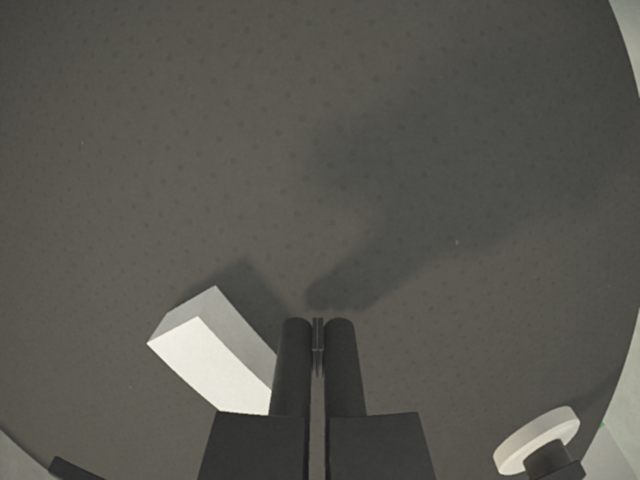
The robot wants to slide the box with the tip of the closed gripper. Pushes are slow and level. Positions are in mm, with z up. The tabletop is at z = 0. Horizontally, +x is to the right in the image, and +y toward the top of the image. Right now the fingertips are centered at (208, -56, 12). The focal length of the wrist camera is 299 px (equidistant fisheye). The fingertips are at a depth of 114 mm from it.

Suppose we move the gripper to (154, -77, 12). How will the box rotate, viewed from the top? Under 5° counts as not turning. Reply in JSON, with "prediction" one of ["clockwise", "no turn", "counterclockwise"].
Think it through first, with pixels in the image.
The push goes from (317, 331) to (201, 360).
In the image, it goes mostly left.
The center of mass is at (230, 367).
The push's line passes above the center of mass.
Pushing left, above the center of mass, turns it counterclockwise.
Answer: {"prediction": "counterclockwise"}

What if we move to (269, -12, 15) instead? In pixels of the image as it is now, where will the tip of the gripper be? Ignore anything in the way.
(489, 230)
